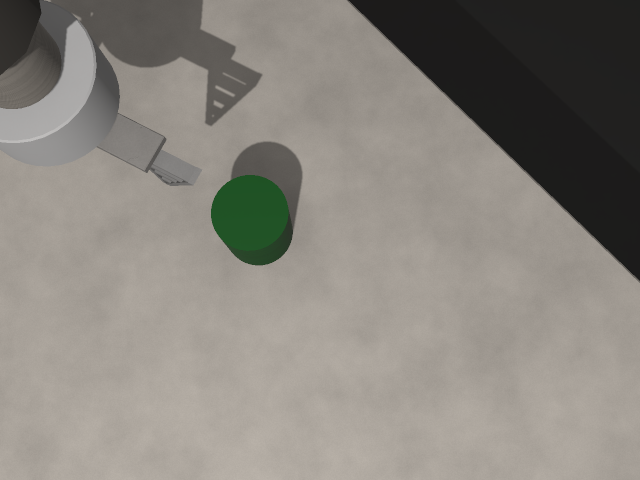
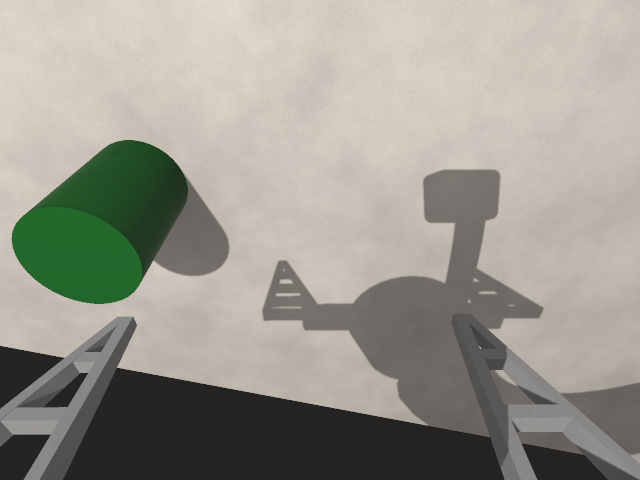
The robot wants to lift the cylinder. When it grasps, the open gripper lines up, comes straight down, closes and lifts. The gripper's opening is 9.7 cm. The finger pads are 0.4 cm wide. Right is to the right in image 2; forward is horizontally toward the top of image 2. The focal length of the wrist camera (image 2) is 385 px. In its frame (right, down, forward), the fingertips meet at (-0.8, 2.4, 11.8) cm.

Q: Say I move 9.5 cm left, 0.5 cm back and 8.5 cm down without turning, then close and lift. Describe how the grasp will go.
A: It's held firmly, and lifts cleanly.

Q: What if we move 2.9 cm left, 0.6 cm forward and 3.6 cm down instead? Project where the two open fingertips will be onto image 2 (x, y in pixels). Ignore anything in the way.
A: (91, 237) and (352, 234)

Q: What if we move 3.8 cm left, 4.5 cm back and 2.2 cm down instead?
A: (96, 355) and (326, 354)

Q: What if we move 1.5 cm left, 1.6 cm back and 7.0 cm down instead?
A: (171, 234) and (374, 232)

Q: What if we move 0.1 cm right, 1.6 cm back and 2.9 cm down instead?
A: (178, 292) and (425, 290)

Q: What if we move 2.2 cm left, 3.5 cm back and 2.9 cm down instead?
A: (134, 327) and (364, 325)

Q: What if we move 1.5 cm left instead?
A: (87, 320) and (403, 318)

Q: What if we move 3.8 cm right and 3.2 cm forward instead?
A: (248, 235) and (627, 231)
